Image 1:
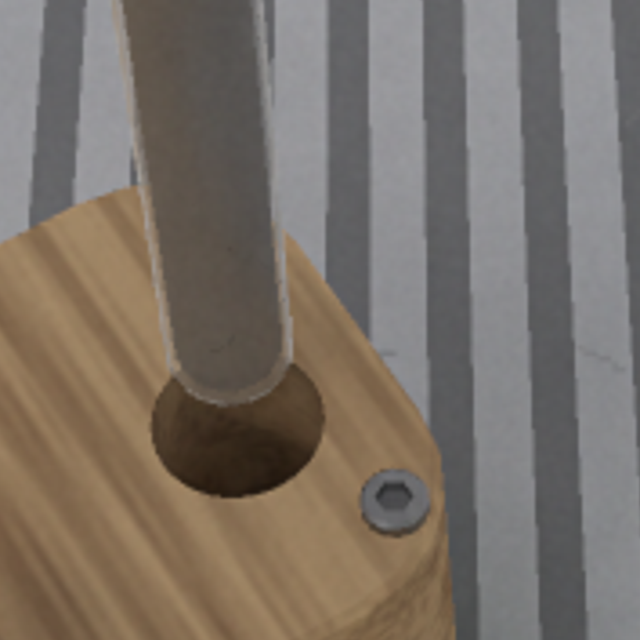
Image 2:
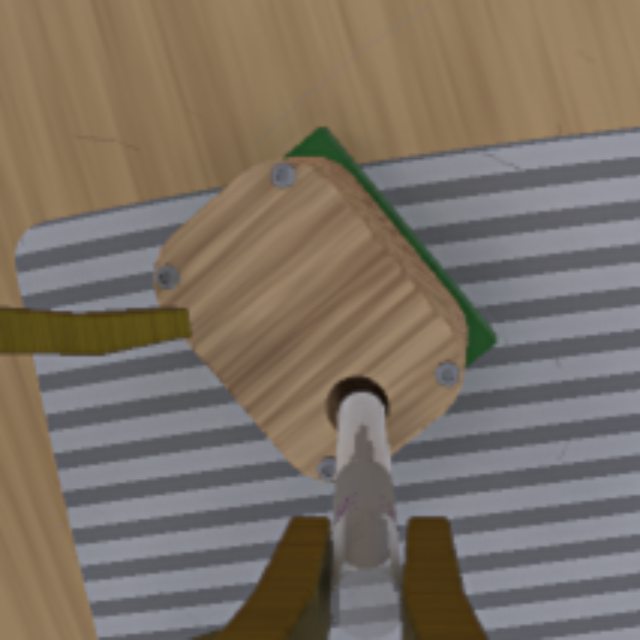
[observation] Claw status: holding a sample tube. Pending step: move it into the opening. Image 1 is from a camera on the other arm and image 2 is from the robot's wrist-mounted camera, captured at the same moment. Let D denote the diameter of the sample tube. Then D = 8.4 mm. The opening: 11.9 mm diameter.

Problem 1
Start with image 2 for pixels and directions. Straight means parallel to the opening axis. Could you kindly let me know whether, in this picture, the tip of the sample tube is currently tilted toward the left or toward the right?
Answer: The tip is tilted toward the left.
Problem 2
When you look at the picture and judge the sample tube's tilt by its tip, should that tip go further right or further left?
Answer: The tip should go further right.
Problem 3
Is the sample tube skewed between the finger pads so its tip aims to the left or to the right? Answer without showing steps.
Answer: Left
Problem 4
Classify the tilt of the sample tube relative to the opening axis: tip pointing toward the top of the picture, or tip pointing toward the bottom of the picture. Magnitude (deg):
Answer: 1.4 degrees up
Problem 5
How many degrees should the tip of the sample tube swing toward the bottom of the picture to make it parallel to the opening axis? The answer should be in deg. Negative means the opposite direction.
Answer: 1.4
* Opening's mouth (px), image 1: (237, 421)
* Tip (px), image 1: (230, 359)
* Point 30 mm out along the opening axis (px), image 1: (177, 147)
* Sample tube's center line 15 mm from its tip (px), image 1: (211, 205)
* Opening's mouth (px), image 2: (357, 407)
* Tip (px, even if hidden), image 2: (361, 413)
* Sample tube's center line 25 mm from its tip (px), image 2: (362, 451)
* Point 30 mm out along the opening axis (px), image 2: (338, 447)
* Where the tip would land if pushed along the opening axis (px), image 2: (364, 407)
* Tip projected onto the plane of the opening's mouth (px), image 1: (240, 404)
